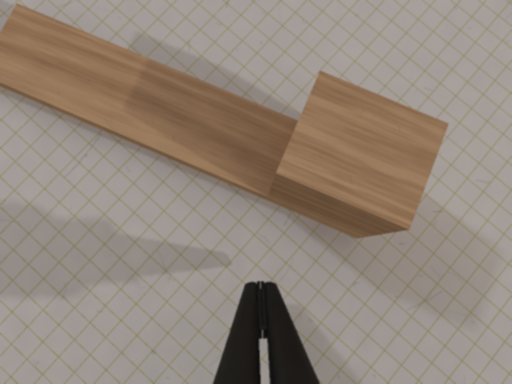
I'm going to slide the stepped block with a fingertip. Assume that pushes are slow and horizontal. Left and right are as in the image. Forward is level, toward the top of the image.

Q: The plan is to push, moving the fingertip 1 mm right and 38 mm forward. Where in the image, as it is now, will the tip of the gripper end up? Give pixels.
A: (263, 176)

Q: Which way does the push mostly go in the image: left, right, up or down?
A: up

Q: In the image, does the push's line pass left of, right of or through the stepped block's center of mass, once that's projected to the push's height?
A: Through it

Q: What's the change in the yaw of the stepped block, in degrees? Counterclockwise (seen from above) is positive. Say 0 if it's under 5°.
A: 0
